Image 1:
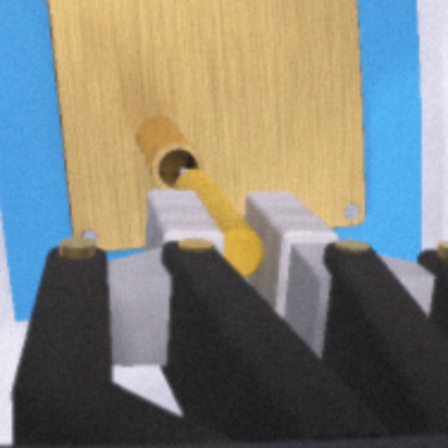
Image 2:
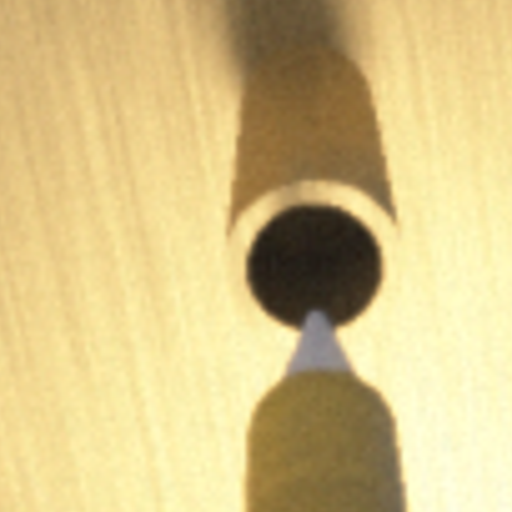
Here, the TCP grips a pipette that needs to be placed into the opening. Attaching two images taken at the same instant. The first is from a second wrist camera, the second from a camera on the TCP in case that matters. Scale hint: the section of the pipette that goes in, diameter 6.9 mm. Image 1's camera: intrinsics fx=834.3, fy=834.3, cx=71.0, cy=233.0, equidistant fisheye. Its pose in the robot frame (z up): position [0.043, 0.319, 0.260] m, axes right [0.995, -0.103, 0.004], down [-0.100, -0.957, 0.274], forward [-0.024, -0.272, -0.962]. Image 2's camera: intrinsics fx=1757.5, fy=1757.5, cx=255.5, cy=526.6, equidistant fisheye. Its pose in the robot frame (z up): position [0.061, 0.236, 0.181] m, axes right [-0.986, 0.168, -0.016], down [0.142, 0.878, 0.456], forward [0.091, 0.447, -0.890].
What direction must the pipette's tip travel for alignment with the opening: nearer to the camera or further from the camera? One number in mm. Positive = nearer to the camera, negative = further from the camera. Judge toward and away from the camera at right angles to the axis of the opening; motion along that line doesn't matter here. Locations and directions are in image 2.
1.1
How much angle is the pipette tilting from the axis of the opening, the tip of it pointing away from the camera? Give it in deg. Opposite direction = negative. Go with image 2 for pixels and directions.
0
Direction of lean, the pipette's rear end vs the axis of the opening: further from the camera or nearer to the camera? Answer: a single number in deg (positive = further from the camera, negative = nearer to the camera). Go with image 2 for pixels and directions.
0
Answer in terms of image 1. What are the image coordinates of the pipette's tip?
x=182, y=171
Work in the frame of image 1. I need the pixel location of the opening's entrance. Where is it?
x=178, y=169
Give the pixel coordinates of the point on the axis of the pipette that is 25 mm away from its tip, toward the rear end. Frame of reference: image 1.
x=199, y=195
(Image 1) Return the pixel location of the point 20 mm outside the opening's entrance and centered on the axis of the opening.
x=190, y=187
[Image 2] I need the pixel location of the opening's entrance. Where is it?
x=314, y=268
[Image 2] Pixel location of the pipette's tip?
x=317, y=321
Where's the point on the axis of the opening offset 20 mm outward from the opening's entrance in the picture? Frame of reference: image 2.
x=319, y=375
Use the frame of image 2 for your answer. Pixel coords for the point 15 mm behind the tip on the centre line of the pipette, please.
x=321, y=410
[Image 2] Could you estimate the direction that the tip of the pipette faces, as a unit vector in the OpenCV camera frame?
[0.02, -0.46, 0.89]
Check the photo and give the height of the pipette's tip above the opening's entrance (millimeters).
7.7 mm
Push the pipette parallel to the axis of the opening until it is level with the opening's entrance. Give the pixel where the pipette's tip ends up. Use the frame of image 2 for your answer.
x=315, y=283
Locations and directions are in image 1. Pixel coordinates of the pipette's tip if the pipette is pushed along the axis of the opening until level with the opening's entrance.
x=178, y=164
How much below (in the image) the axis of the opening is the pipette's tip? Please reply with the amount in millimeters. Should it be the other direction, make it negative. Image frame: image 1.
-1.1
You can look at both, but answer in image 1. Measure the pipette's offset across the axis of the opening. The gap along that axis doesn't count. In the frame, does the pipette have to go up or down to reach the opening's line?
It has to go down in the frame.
